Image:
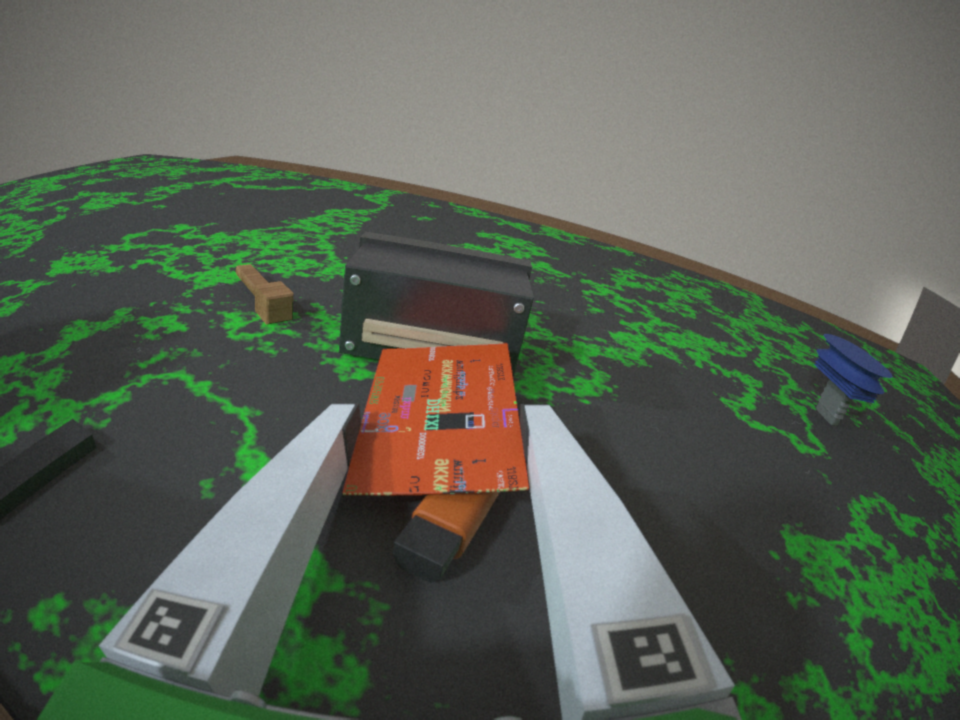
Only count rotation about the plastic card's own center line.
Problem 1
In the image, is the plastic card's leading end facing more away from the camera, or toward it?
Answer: away
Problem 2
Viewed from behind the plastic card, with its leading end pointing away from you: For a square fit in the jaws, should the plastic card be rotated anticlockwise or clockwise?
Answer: clockwise
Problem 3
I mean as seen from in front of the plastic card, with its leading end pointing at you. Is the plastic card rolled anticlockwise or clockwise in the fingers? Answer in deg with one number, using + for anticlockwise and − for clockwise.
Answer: -2
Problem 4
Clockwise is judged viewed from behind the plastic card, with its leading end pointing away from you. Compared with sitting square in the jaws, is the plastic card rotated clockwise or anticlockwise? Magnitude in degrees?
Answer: 2° anticlockwise
